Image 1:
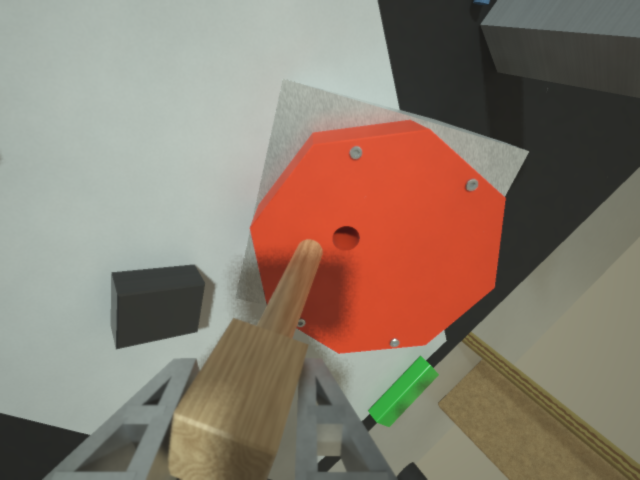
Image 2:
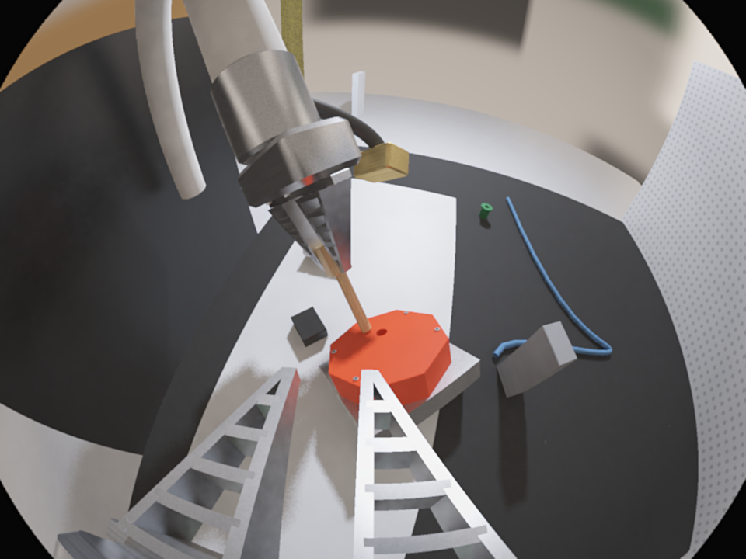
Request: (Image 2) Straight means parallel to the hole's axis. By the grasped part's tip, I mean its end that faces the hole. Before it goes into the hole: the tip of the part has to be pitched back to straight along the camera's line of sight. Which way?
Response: Away from the lens

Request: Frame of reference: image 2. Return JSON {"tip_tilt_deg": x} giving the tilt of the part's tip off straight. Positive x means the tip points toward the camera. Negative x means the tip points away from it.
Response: {"tip_tilt_deg": 9}

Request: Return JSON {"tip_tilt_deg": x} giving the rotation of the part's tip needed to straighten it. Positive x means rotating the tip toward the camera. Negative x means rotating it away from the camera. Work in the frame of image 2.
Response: {"tip_tilt_deg": -9}

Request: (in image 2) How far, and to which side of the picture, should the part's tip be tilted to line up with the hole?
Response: 7° to the left

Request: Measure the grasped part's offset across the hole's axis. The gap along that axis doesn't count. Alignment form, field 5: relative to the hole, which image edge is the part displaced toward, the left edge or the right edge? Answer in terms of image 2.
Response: Left edge

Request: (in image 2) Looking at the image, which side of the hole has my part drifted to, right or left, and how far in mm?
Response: Left, 10.8 mm

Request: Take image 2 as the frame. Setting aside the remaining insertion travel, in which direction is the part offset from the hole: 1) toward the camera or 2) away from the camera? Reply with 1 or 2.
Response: 2
